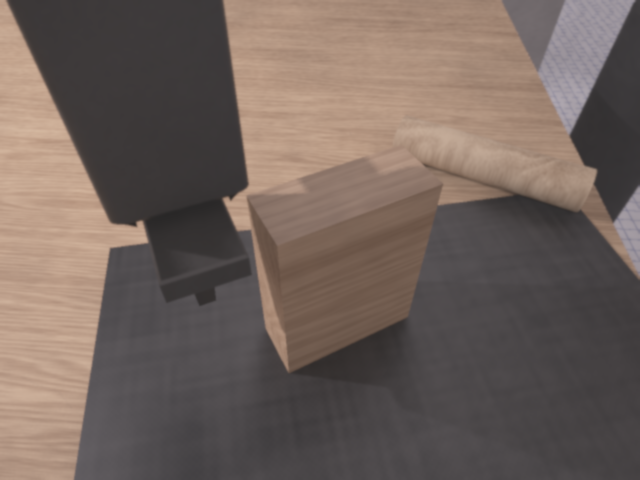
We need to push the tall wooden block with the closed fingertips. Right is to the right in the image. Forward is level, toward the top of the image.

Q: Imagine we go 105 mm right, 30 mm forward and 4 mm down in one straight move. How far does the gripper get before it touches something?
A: About 19 mm
